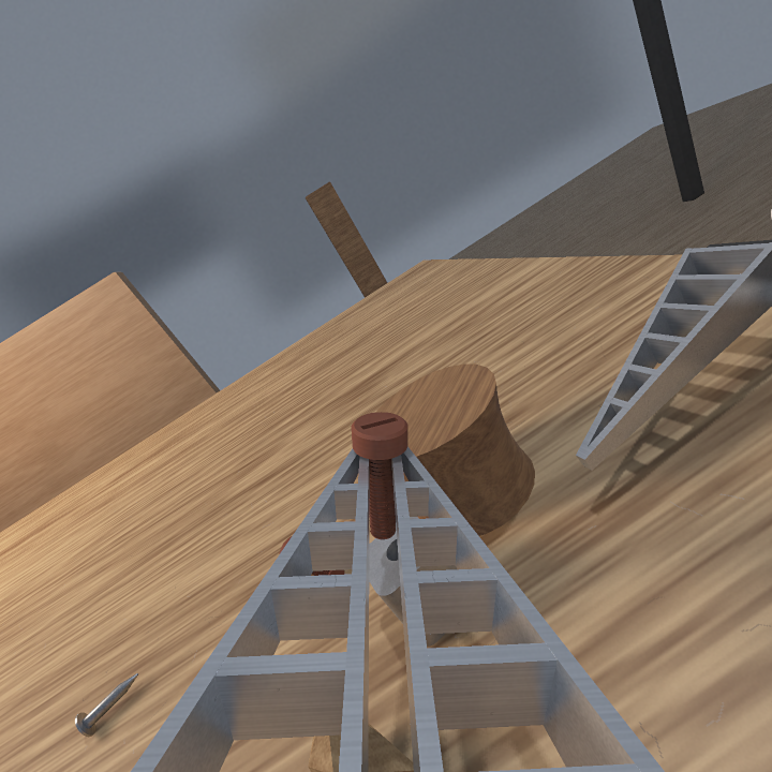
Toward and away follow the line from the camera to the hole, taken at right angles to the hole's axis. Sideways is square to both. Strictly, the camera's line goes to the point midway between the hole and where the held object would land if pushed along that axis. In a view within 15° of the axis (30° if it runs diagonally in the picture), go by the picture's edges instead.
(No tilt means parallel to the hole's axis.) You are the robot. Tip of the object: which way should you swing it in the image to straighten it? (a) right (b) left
a
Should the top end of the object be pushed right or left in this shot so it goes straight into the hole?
Left.
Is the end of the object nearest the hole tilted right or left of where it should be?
left
